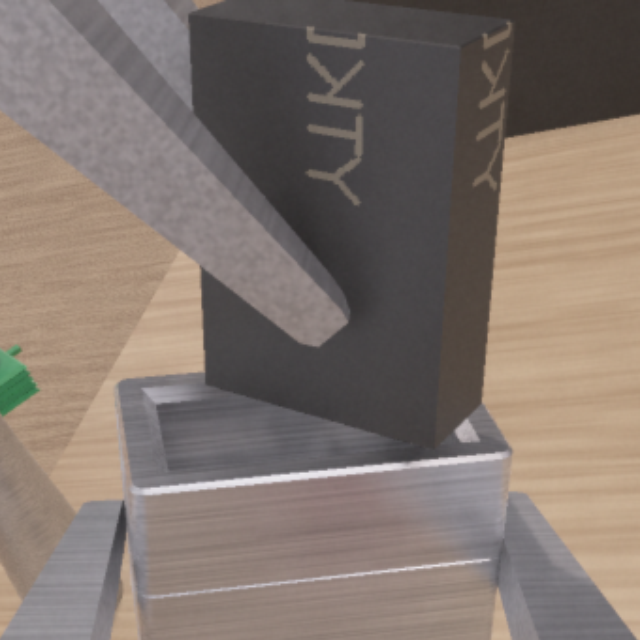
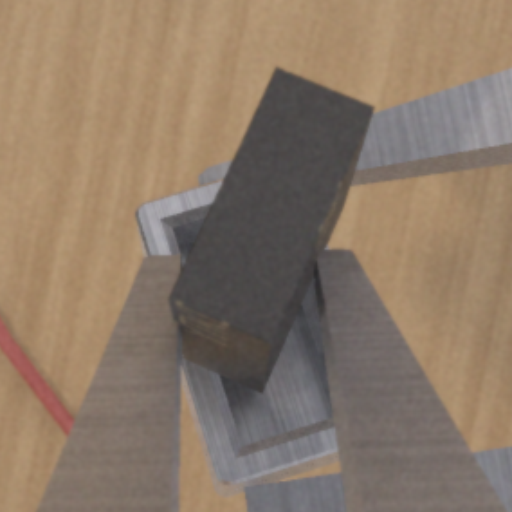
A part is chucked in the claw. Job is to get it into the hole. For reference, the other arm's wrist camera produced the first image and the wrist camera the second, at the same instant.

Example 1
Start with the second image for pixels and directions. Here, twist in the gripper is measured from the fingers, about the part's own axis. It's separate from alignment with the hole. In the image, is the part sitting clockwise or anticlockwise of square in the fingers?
clockwise
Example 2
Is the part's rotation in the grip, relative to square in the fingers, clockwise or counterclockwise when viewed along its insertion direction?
Clockwise
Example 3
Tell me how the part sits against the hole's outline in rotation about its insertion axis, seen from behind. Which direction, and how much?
Clockwise, 42 degrees
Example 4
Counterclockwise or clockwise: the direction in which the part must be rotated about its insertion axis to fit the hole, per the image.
counterclockwise
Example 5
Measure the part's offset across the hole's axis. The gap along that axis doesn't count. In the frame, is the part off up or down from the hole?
up
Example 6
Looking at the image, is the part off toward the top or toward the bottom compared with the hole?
It's off toward the top of the image.
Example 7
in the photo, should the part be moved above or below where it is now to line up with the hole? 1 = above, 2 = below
2
